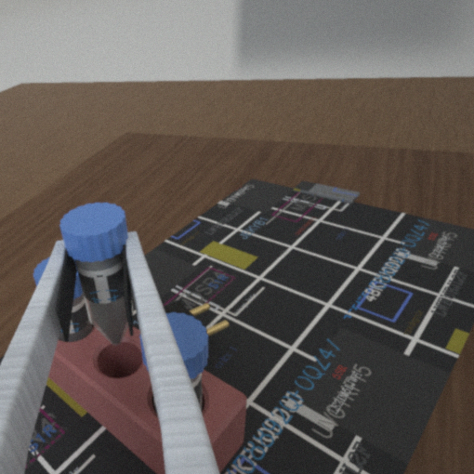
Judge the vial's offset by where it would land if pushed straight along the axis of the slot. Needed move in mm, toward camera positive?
1 mm
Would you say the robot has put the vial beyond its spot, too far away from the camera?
Yes
